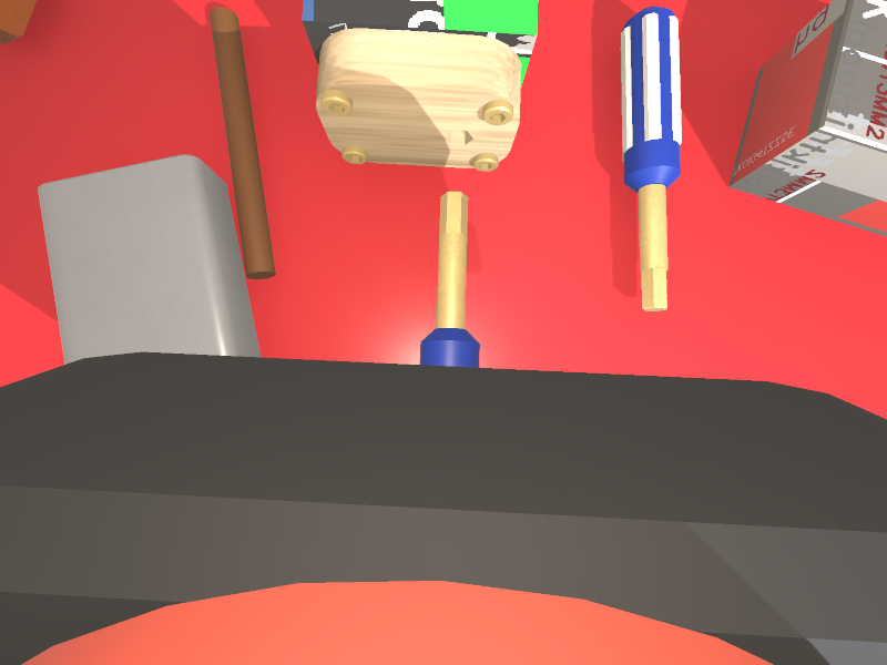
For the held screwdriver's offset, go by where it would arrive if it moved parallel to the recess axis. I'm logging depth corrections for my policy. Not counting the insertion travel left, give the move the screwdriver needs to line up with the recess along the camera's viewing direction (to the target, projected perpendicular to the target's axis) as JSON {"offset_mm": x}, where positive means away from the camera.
{"offset_mm": 0.8}

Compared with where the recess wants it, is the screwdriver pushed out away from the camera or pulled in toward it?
Pulled in

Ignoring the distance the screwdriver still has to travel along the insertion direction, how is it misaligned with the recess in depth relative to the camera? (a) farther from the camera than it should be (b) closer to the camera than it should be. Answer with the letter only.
b
